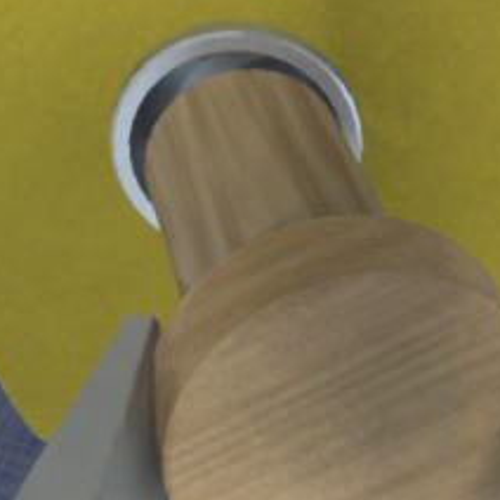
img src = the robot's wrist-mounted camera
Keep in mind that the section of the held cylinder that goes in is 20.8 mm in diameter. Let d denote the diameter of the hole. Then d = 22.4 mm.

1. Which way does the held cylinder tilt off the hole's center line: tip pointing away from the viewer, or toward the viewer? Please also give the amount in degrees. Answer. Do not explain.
Away, 0.6°

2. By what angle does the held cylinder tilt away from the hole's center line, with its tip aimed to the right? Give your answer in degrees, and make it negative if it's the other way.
-9.2

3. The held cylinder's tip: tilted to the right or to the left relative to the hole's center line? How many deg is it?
Left, 9.2°

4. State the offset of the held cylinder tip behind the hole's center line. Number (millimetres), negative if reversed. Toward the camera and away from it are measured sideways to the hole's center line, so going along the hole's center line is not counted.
0.5

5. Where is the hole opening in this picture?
[237, 149]

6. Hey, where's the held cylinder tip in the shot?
[244, 162]

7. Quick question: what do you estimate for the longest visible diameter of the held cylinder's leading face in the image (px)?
200 px

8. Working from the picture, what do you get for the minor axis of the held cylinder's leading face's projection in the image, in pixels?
176 px

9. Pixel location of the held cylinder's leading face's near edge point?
[239, 69]

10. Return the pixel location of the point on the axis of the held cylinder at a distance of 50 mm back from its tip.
[360, 441]

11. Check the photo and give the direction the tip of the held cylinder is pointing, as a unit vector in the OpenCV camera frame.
[-0.27, -0.56, 0.79]

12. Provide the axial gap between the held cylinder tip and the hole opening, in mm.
1.8 mm

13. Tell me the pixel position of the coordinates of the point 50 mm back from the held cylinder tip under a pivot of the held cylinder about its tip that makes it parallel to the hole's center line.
[261, 456]

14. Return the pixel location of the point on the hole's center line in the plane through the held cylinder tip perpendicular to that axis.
[237, 157]

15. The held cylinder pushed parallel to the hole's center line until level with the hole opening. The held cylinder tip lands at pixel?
[244, 153]
